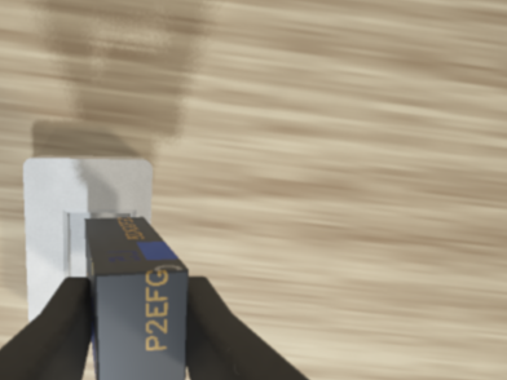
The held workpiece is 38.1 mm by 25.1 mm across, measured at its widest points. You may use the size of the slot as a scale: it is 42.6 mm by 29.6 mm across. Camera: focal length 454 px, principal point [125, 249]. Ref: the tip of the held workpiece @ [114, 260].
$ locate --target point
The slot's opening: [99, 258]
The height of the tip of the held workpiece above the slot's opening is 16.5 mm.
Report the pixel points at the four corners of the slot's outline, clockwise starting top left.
[67, 213], [131, 213], [129, 301], [68, 300]
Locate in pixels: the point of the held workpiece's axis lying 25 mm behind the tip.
[121, 278]
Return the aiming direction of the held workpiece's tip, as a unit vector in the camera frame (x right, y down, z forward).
[-0.12, -0.25, 0.96]
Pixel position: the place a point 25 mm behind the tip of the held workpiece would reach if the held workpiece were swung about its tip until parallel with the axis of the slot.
[115, 278]
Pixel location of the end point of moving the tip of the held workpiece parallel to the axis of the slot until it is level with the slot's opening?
[114, 251]
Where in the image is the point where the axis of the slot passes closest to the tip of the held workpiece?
[98, 268]
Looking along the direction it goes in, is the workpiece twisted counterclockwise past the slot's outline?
Yes.
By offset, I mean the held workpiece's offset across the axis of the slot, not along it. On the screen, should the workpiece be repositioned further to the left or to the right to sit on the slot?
It should be repositioned further to the left.
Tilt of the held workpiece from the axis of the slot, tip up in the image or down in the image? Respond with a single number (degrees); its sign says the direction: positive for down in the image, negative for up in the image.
-1
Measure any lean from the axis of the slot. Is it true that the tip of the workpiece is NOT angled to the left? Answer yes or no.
no
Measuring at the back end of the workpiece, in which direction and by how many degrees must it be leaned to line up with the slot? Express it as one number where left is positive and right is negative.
+5°
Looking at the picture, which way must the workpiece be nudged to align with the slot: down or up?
Down
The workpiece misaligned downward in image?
No
